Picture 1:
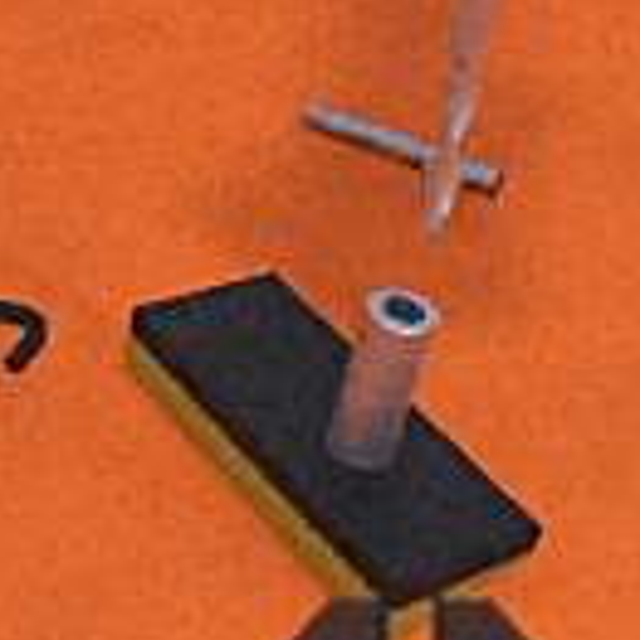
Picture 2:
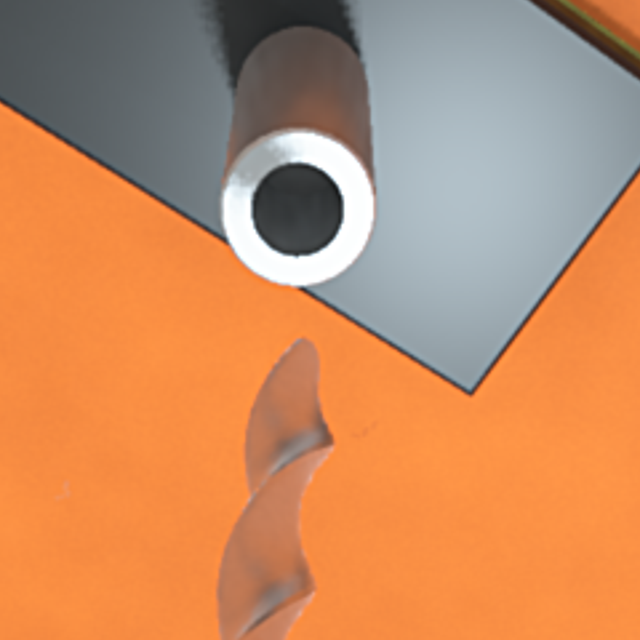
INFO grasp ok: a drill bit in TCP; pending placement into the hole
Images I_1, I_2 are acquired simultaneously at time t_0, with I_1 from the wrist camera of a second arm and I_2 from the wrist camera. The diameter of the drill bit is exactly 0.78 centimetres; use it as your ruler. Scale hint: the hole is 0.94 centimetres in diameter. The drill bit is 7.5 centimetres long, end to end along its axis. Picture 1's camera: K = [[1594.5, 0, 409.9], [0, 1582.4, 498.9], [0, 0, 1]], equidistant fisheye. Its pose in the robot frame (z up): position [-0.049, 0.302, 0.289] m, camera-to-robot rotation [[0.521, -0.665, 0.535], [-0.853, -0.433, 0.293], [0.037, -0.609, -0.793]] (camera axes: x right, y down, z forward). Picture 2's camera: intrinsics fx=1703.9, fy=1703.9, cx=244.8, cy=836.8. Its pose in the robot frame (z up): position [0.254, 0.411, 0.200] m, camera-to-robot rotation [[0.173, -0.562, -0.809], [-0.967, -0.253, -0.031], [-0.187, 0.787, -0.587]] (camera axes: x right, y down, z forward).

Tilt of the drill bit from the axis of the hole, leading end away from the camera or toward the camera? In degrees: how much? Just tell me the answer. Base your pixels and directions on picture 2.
toward, 9°
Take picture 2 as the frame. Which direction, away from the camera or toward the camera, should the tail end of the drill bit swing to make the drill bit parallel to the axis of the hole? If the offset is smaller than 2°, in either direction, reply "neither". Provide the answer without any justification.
toward
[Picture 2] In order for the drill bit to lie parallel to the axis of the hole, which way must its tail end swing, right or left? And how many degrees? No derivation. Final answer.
right, 4°
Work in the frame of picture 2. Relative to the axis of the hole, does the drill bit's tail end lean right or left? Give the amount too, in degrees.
left, 4°
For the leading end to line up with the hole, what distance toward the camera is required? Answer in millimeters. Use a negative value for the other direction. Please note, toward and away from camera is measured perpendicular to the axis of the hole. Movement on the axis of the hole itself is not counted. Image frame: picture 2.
6
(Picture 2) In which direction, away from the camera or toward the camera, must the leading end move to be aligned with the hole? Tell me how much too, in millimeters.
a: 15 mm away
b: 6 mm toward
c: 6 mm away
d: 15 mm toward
b
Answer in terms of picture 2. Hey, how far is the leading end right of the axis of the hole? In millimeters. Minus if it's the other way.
1
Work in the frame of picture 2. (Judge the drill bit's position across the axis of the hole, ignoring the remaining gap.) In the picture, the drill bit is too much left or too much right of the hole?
Too much right
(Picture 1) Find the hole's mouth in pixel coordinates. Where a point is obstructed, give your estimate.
x=403, y=310
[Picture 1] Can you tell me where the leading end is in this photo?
x=429, y=228
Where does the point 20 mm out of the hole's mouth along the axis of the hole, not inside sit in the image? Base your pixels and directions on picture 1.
x=429, y=231
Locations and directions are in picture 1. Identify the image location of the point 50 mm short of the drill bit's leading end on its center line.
x=472, y=14
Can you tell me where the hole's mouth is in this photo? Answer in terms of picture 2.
x=297, y=210
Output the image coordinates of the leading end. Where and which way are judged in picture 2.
x=300, y=375
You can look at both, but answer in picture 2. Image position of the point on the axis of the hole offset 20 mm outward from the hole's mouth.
x=294, y=286
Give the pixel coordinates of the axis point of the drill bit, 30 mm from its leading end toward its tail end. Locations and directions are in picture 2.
x=266, y=588
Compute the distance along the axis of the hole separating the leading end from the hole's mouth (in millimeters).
25 mm
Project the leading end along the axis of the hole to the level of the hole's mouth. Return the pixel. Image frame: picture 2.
x=303, y=274
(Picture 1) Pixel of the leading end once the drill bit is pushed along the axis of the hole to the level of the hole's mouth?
x=397, y=326
